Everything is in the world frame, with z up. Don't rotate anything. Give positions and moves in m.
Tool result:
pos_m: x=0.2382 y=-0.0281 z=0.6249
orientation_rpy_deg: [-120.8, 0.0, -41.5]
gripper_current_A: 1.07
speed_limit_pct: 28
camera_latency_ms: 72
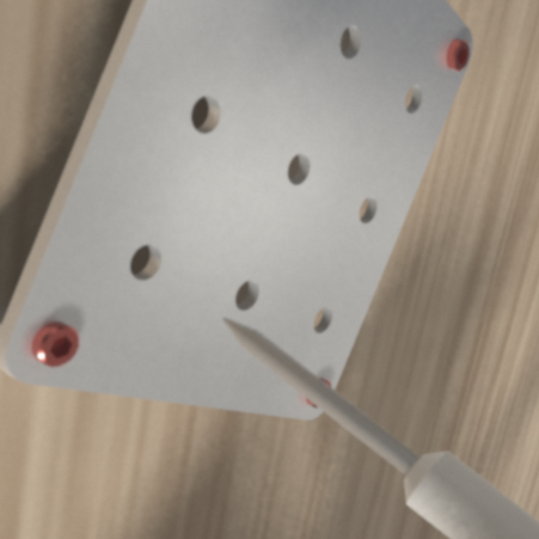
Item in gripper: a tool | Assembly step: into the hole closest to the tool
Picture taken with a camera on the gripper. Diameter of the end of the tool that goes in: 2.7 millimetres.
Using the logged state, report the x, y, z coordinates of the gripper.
x=0.2382 y=-0.0281 z=0.6249

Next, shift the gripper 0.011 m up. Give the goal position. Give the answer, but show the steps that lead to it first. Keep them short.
Now at x=0.2382 y=-0.0281 z=0.6249
Move by x=0.0000 y=0.0000 z=0.0110
x: 0.2382 + 0.0000 = 0.2382
y: -0.0281 + 0.0000 = -0.0281
z: 0.6249 + 0.0110 = 0.6359
So: x=0.2382 y=-0.0281 z=0.6359
